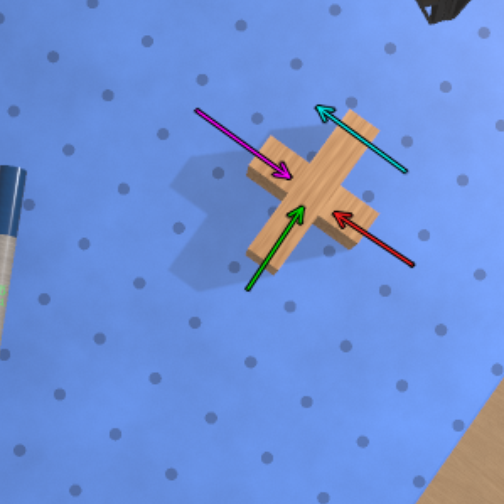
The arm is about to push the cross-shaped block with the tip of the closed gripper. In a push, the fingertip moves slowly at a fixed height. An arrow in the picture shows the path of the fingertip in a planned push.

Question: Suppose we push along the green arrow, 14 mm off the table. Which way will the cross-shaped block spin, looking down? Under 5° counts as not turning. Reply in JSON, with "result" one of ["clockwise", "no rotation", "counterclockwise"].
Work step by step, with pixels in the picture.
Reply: The push goes from (247, 289) to (302, 207).
In the picture, it goes mostly up.
The center of mass is at (310, 194).
The push's line passes through the center of mass.
Pushing up, through the center of mass, slides it with almost no turn.
Answer: {"result": "no rotation"}
